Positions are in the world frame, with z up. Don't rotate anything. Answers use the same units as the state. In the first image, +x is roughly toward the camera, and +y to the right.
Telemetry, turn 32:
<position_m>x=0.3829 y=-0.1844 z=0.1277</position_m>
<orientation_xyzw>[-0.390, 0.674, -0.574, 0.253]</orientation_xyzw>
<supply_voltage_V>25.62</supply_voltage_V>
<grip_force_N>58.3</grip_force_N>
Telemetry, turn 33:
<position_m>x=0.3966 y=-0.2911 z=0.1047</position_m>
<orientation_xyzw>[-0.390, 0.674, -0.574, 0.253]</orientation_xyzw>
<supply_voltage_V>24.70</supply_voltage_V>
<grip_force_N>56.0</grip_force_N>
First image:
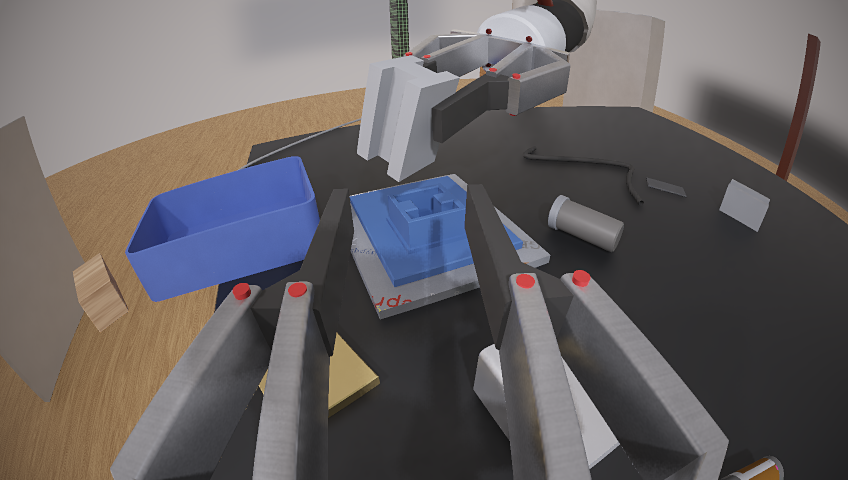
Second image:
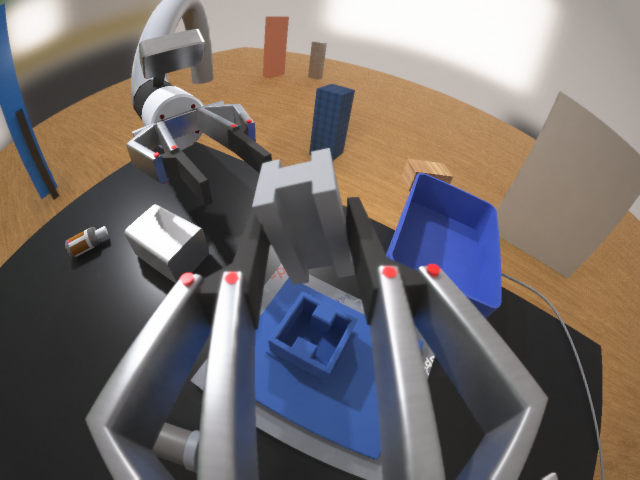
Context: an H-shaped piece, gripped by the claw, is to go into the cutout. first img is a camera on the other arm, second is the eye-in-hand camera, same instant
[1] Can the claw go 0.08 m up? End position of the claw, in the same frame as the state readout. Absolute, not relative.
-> x=0.3966 y=-0.2911 z=0.1847
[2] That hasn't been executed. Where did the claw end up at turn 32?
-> x=0.3829 y=-0.1844 z=0.1277
